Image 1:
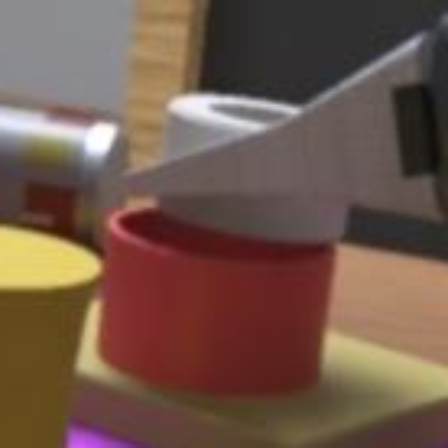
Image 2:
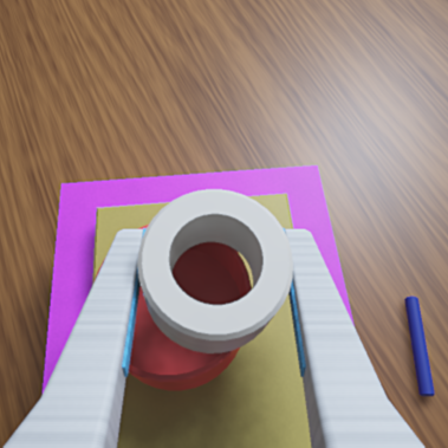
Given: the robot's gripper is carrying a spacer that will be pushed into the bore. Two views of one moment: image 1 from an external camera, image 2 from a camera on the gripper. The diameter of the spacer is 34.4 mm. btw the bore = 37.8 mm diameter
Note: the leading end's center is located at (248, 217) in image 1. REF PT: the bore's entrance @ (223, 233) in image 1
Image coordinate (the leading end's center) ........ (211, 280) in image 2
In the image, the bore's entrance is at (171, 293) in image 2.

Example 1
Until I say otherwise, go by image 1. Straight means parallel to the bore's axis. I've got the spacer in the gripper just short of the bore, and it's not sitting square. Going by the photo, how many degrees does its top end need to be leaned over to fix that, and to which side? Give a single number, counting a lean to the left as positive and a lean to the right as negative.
2°
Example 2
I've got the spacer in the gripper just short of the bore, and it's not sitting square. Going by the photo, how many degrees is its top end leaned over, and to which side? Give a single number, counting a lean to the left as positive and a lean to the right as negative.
-2°
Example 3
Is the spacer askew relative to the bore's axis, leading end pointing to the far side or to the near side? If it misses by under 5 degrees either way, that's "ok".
ok
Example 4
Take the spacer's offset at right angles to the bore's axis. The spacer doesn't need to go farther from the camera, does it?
No, it doesn't.
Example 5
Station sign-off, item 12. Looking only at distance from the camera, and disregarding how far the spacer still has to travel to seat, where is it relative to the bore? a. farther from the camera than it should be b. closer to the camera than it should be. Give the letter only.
a
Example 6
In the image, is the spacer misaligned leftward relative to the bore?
No
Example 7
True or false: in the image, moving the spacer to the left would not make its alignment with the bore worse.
True
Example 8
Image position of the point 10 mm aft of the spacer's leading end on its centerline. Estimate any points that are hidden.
(258, 162)
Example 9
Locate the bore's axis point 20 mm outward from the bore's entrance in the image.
(236, 119)
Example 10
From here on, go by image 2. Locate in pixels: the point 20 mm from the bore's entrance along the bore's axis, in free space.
(164, 268)
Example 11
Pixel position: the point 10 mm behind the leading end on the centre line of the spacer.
(214, 268)
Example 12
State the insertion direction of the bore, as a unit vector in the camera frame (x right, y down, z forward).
[0.00, 0.51, 0.86]
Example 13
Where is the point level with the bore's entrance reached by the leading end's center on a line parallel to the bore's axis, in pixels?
(211, 282)
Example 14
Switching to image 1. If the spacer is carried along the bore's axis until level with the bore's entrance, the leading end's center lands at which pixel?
(248, 224)
